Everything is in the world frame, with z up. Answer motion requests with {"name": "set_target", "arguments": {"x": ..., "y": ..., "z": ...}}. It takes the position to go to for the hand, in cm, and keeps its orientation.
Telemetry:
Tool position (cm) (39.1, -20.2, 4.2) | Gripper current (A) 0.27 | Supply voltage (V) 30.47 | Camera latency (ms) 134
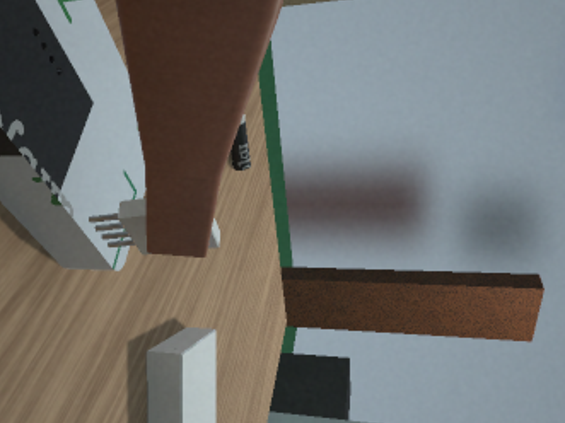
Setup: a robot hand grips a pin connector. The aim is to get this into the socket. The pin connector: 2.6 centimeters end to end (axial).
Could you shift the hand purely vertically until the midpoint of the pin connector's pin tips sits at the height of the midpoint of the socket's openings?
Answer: {"name": "set_target", "arguments": {"x": 39.1, "y": -20.2, "z": 3.3}}
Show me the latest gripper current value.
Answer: 0.27 A
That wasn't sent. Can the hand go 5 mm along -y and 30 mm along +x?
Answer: {"name": "set_target", "arguments": {"x": 42.1, "y": -20.7, "z": 4.2}}
